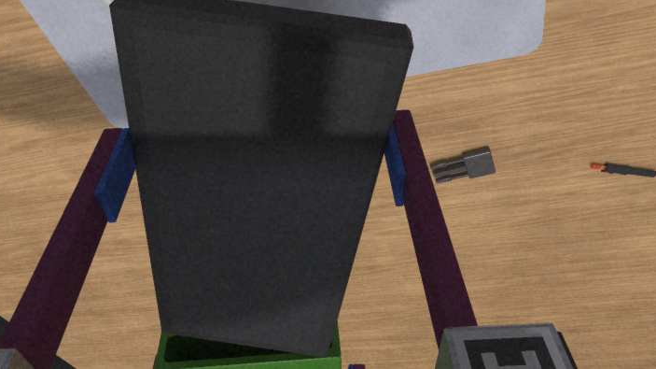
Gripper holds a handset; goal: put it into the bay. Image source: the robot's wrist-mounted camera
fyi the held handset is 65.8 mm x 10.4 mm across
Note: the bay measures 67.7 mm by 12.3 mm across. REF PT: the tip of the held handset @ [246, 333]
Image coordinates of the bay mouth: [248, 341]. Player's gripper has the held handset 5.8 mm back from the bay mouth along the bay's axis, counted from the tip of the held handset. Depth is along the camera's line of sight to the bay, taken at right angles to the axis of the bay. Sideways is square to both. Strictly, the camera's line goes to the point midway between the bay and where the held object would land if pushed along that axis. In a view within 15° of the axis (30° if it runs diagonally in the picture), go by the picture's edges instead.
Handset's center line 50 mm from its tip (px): [250, 258]
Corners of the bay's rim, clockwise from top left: [168, 332], [329, 320], [332, 349], [162, 362]
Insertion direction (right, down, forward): [0.07, 0.78, 0.62]
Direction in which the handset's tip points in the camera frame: [-0.10, 0.78, 0.61]
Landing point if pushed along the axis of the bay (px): [248, 341]

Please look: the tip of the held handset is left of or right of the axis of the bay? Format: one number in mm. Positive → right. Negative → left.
0

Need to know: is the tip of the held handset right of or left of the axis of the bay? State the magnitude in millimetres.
0 mm

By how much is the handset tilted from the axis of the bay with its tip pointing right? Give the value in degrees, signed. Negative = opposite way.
-9

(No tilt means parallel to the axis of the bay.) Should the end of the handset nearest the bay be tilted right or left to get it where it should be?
right

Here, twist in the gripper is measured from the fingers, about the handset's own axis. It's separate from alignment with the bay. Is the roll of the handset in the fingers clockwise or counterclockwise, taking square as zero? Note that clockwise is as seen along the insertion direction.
Clockwise

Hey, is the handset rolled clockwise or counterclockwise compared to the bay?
Clockwise

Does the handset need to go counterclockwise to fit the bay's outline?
Yes
